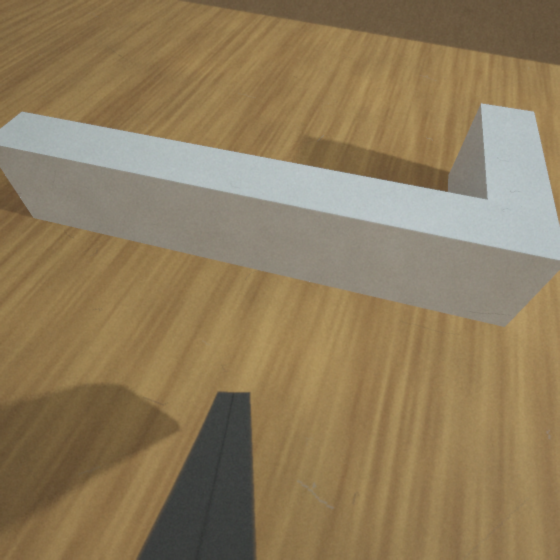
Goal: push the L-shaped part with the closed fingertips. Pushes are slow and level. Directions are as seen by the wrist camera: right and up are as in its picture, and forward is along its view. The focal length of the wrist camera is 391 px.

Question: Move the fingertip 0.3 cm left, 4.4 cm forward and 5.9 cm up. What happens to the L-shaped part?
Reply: It slides, and turns clockwise by about 15° (seen from above).
